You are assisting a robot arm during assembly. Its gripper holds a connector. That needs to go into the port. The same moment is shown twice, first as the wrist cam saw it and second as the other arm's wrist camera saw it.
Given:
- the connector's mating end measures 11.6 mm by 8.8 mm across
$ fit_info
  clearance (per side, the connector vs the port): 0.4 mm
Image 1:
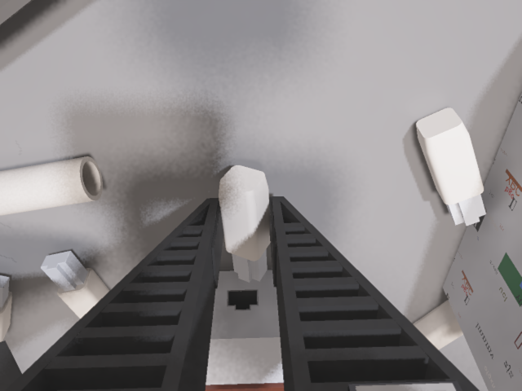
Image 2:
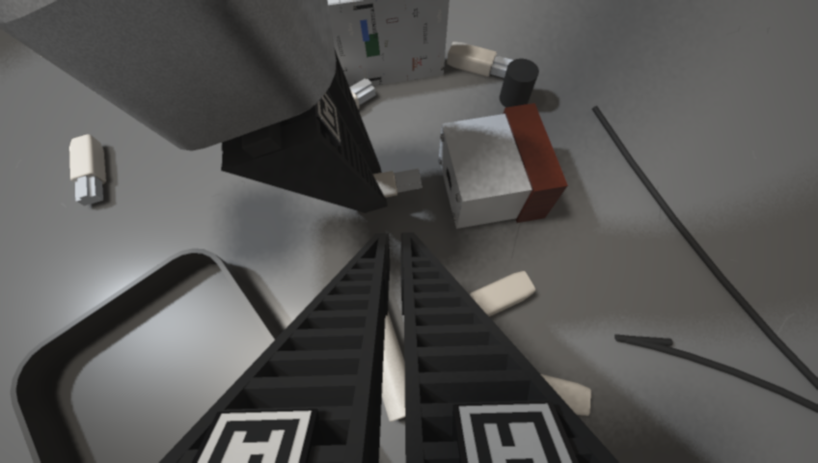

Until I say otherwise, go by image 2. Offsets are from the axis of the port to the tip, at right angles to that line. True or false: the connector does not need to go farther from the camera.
True
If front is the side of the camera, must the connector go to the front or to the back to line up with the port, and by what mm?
To the front, 3 mm.
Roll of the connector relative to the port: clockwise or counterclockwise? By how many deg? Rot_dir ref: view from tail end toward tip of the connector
Clockwise, 29 degrees
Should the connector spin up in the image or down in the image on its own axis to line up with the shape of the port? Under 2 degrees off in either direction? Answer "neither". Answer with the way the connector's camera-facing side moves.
Up
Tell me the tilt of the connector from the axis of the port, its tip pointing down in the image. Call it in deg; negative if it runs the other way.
-1
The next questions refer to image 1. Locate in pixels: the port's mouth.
(242, 297)
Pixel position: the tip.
(250, 271)
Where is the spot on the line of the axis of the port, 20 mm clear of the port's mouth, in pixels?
(240, 267)
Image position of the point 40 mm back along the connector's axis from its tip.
(244, 195)
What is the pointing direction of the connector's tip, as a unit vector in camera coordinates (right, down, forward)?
[0.04, 0.77, 0.64]
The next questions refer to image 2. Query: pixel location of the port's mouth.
(448, 178)
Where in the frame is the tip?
(419, 178)
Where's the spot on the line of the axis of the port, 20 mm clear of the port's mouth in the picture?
(415, 184)
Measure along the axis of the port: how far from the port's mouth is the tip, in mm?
17 mm
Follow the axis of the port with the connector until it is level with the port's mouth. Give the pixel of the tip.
(447, 173)
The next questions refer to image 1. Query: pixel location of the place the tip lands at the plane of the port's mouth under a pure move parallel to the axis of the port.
(251, 296)
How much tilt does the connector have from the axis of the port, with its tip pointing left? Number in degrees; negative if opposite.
-2
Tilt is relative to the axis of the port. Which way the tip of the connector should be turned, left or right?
It should be turned to the left.
